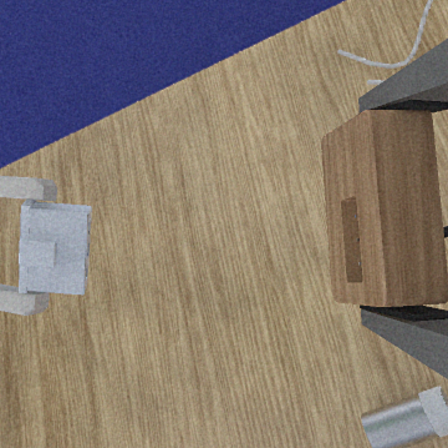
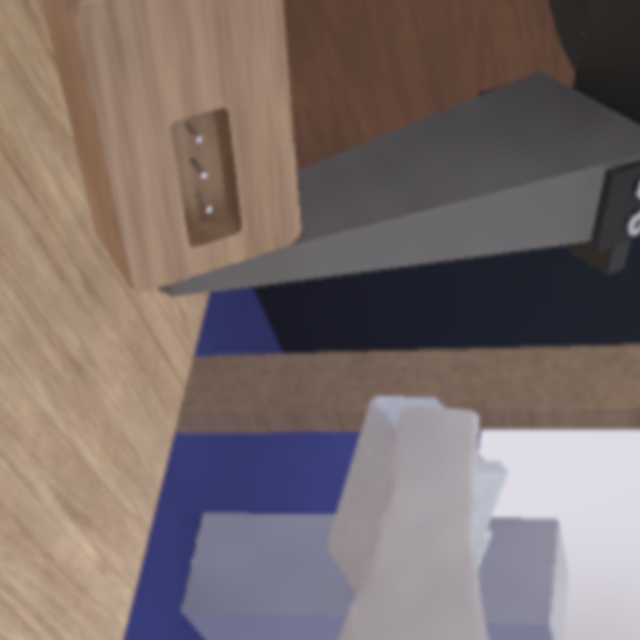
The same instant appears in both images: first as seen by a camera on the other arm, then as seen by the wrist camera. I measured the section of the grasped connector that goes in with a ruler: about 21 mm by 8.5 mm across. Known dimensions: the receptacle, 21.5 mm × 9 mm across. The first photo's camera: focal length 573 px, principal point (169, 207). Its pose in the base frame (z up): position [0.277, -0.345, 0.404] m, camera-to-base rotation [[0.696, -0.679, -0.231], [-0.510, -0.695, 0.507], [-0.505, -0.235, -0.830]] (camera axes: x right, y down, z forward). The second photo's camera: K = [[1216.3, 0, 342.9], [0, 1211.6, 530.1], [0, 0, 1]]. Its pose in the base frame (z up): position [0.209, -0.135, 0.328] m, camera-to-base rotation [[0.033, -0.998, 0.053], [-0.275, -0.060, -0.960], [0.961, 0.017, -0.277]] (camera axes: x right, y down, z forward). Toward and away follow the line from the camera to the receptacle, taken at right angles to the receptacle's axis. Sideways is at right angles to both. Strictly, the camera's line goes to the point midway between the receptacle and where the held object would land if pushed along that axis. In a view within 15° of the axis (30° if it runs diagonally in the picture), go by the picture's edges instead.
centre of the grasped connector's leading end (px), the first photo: (88, 250)
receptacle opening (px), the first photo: (351, 240)
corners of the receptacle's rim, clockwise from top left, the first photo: (340, 200), (356, 195), (363, 282), (346, 282)
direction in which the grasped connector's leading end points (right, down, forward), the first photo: [1.00, 0.08, 0.05]
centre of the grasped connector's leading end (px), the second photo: (379, 473)
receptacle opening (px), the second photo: (208, 180)
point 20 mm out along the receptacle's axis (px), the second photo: (262, 249)
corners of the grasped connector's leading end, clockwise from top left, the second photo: (370, 395), (438, 396), (388, 544), (324, 547)
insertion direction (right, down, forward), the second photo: [-0.45, -0.66, 0.61]
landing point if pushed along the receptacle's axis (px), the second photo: (171, 191)
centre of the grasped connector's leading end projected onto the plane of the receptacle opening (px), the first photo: (341, 241)

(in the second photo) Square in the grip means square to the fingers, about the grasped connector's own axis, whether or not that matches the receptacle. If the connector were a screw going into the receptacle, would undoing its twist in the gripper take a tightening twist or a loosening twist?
It would take a loosening twist of 13 degrees.

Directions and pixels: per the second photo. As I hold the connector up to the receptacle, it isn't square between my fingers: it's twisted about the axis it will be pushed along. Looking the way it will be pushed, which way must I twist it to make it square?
Counterclockwise

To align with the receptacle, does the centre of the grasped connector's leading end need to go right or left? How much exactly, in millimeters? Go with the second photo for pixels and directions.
5.3 mm right

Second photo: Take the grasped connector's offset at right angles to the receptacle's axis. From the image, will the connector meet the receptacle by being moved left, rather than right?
No

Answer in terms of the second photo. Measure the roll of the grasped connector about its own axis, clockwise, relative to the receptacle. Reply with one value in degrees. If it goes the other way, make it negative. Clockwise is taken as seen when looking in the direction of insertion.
21

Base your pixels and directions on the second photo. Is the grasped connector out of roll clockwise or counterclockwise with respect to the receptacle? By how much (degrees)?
21° clockwise

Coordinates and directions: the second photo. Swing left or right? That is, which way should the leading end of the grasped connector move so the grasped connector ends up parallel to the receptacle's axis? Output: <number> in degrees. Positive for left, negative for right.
1

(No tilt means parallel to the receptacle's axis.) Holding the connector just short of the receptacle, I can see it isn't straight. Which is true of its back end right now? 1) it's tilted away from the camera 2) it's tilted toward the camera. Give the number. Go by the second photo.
2

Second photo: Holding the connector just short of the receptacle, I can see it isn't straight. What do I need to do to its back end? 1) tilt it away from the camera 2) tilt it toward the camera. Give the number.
1
